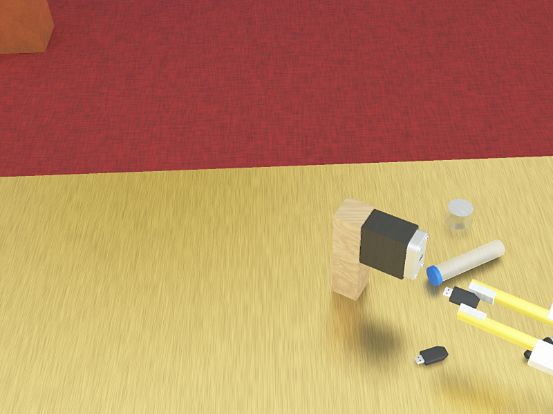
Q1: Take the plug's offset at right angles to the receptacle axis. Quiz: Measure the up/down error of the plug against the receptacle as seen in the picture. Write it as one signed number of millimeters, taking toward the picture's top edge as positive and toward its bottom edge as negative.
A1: -19.8 mm
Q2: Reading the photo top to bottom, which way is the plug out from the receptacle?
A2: Toward the bottom
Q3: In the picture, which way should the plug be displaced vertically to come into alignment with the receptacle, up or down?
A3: Up
